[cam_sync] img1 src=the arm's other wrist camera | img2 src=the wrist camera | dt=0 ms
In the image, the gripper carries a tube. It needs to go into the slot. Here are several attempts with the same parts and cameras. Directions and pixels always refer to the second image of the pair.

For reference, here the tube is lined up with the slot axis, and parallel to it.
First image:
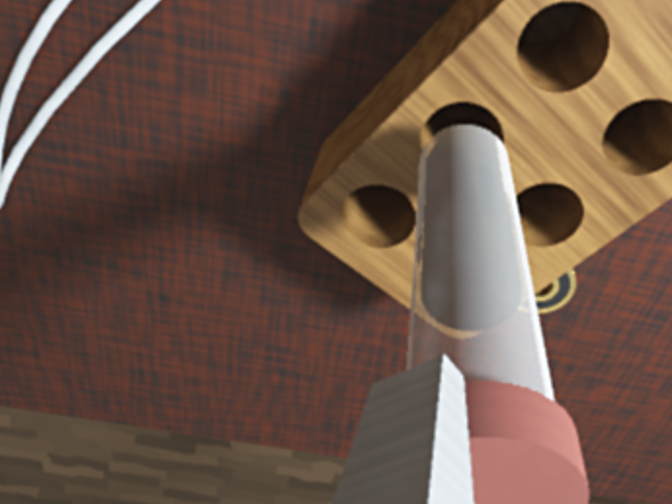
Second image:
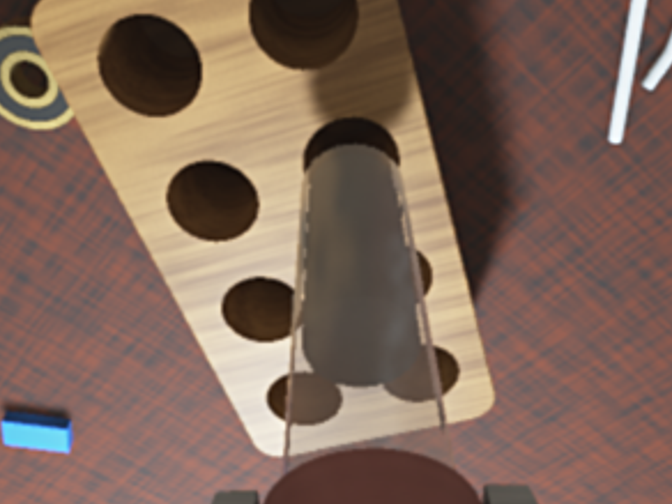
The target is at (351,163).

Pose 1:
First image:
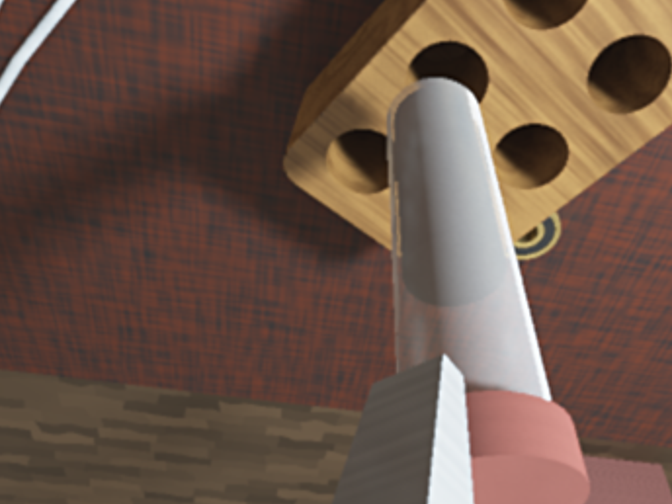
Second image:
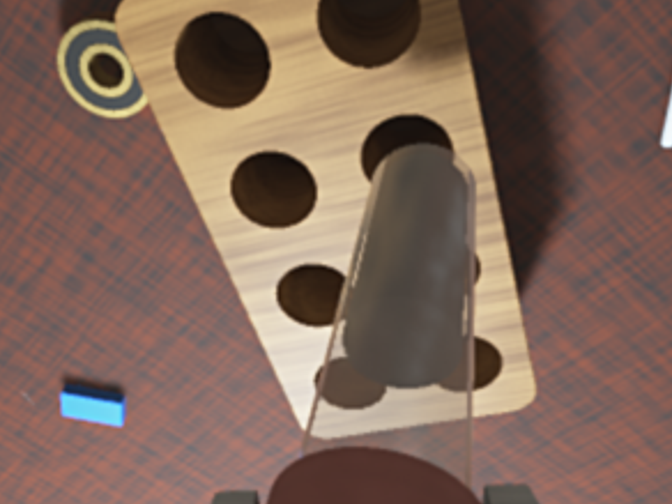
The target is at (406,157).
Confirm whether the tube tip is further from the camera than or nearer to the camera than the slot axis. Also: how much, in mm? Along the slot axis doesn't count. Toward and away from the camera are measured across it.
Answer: 4 mm nearer
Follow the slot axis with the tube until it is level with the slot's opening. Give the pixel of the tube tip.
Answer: (420,145)
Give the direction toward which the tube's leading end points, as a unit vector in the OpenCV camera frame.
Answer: [0.20, -0.58, 0.79]
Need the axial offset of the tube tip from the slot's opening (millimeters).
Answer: 27

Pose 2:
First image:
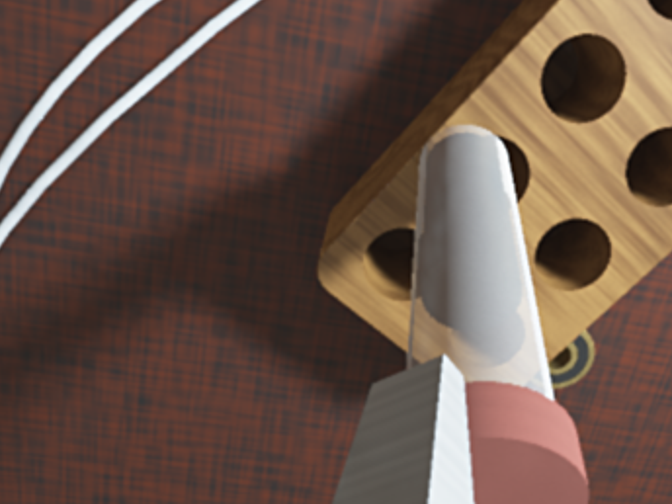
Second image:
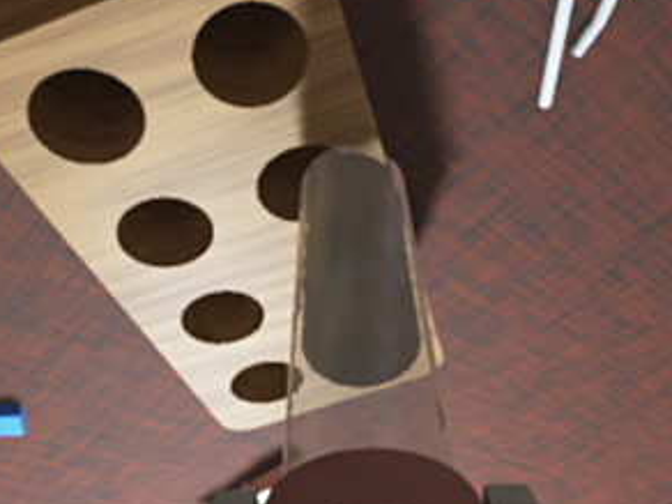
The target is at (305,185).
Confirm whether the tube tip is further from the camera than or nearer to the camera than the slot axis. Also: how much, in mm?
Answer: 3 mm nearer
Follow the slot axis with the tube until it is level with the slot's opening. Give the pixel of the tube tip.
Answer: (345,166)
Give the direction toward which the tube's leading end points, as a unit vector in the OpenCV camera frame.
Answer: [0.03, -0.58, 0.81]
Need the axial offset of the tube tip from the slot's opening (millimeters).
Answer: 10

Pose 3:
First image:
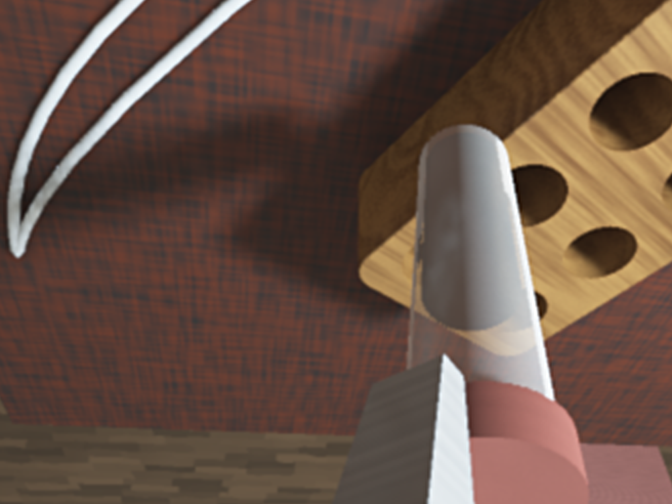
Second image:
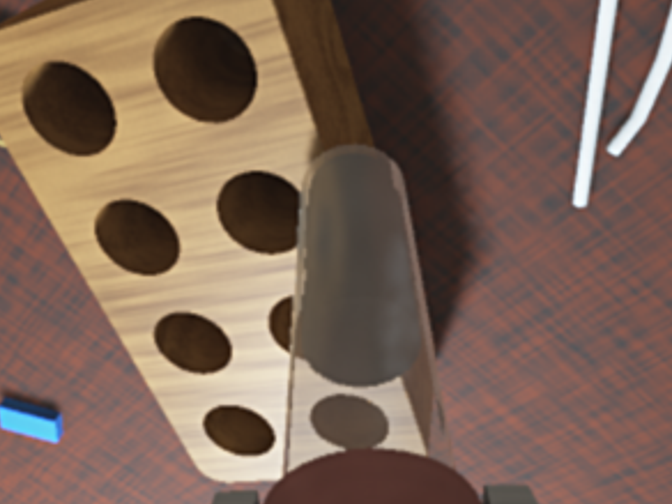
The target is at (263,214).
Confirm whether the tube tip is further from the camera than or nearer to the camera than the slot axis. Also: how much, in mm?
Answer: 20 mm nearer
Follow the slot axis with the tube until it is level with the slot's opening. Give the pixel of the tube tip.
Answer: (353,185)
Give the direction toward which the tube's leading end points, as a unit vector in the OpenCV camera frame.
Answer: [0.03, -0.58, 0.81]
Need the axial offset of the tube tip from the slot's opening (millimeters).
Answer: 2
